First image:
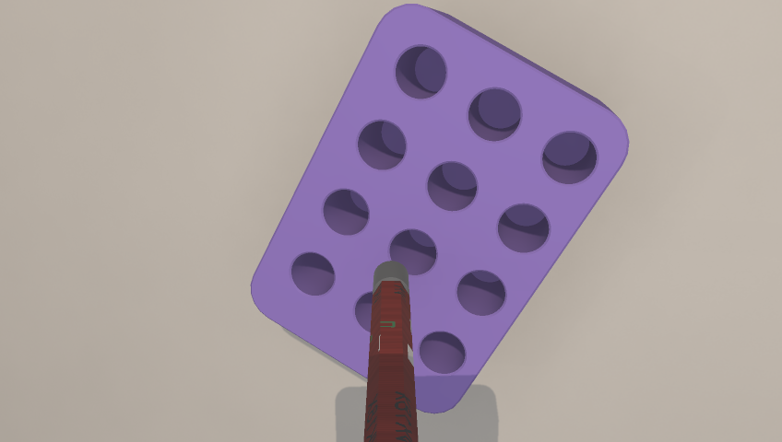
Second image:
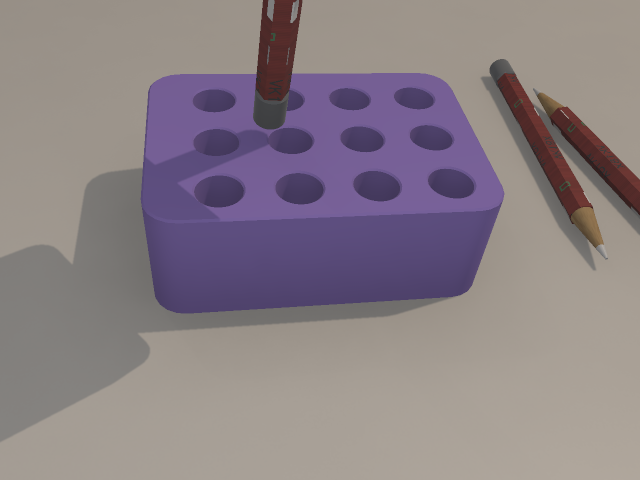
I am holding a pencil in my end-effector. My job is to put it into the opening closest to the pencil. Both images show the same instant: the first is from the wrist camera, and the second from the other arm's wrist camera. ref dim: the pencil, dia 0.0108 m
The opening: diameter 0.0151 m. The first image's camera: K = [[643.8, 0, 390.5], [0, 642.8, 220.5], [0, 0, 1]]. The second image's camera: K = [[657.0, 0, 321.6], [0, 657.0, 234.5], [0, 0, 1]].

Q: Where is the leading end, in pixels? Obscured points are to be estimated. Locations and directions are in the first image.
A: [391, 275]
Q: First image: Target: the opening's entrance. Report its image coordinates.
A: [412, 253]
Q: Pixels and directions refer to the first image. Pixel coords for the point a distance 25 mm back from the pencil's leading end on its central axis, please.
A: [391, 313]
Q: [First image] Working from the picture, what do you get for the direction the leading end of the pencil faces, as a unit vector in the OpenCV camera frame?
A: [0.00, -0.34, 0.94]
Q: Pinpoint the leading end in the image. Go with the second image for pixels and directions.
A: [269, 119]
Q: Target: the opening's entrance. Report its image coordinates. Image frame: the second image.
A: [290, 139]
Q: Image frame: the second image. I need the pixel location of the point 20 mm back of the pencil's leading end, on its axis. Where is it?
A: [274, 75]
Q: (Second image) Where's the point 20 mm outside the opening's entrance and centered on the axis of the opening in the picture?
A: [293, 88]
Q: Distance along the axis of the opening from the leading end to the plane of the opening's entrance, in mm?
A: 6.8 mm
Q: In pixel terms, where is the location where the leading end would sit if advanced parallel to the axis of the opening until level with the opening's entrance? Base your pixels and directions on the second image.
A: [268, 135]
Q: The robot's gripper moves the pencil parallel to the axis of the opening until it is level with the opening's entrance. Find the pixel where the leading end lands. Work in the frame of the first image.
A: [395, 268]
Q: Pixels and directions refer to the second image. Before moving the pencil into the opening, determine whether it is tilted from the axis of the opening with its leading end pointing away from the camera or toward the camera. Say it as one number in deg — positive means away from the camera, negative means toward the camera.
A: 13
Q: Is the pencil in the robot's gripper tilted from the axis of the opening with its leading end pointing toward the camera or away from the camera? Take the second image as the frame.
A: away
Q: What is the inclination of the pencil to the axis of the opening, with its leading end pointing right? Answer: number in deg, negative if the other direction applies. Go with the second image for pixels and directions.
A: -4
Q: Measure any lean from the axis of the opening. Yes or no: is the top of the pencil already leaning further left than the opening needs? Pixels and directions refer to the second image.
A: no
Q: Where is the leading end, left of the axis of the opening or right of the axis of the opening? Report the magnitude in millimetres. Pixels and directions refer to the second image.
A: 7.5 mm left
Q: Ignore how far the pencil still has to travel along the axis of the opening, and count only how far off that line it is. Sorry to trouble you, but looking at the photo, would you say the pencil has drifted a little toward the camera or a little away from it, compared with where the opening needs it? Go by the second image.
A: away
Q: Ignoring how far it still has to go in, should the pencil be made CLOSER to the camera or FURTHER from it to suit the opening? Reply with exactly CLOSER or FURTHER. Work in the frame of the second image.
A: CLOSER
